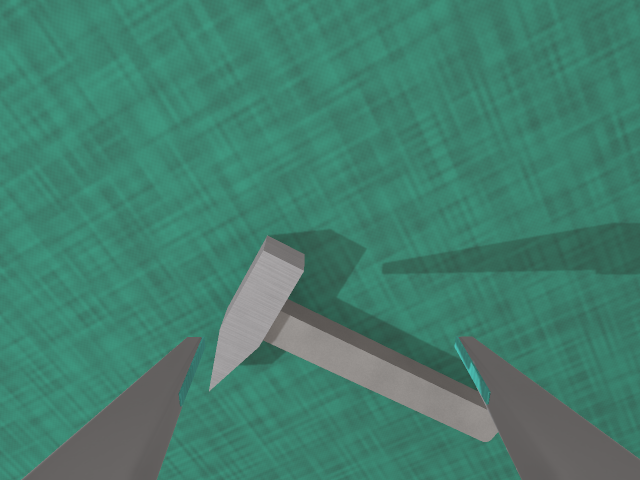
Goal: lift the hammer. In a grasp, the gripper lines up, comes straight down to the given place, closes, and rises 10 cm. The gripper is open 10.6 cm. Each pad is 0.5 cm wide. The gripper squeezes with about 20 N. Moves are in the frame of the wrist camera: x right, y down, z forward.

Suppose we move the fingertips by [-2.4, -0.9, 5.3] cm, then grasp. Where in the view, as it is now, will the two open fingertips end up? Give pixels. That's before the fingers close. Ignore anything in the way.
[186, 302] and [382, 302]

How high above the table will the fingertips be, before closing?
0.5 cm

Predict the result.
It's held firmly, and lifts cleanly.
